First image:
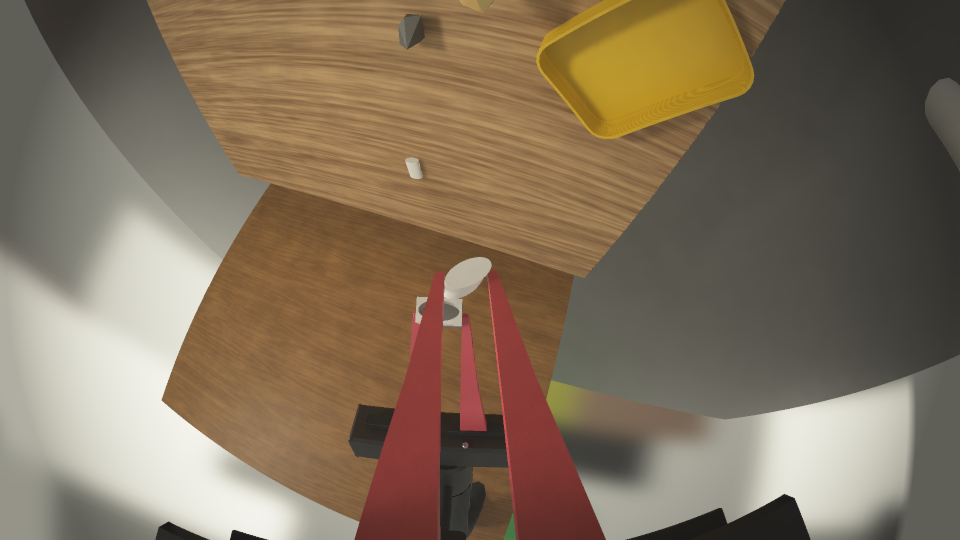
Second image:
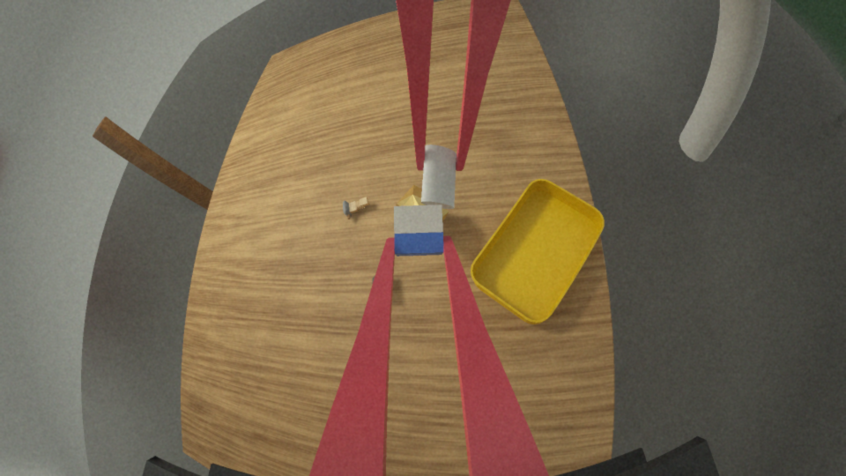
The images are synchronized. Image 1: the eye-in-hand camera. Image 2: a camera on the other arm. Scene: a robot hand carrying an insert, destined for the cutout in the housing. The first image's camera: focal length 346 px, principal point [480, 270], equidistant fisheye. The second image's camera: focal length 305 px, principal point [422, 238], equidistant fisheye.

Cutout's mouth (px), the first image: [438, 310]
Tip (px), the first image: [461, 286]
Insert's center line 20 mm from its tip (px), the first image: [465, 278]
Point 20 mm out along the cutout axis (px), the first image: [435, 305]
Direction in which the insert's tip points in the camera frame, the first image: [-0.14, 0.21, 0.97]
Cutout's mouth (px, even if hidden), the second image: [417, 208]
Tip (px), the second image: [437, 205]
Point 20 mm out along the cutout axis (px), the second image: [416, 172]
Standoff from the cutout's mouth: 4.7 mm
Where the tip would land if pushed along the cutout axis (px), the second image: [438, 213]
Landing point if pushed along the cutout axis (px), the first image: [461, 287]
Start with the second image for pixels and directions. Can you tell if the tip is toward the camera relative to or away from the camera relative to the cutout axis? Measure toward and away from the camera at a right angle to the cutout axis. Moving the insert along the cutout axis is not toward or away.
Away
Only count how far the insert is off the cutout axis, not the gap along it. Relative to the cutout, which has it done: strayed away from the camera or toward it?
away
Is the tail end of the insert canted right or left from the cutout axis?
Right
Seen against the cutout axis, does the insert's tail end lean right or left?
Right
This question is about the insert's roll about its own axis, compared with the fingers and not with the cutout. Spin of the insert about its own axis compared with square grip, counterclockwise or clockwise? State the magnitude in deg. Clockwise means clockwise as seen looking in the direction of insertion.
25° counterclockwise
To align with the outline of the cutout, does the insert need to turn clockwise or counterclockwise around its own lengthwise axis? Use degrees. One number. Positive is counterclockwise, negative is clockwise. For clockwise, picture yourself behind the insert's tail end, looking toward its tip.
-30
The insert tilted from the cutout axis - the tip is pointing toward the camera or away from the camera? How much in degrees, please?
0°
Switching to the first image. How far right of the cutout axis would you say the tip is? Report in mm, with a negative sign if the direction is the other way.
11.9
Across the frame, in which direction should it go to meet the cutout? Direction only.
left
